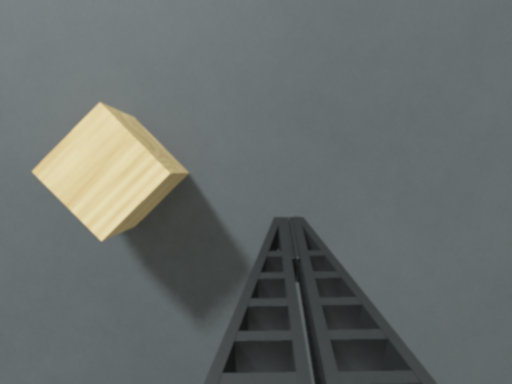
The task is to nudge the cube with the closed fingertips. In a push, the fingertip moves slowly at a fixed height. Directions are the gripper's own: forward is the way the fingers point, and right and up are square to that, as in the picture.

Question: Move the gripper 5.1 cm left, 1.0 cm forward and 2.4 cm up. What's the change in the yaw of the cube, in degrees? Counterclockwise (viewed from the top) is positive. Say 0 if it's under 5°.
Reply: 28
